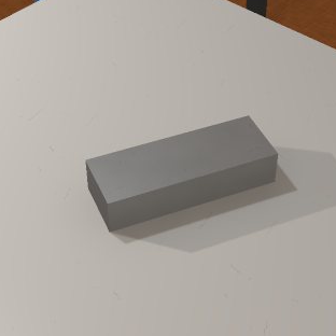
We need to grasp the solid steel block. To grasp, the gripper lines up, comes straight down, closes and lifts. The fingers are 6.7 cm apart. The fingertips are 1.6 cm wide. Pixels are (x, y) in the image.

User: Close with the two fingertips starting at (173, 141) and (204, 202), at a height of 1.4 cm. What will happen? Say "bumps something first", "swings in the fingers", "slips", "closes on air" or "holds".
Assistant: holds
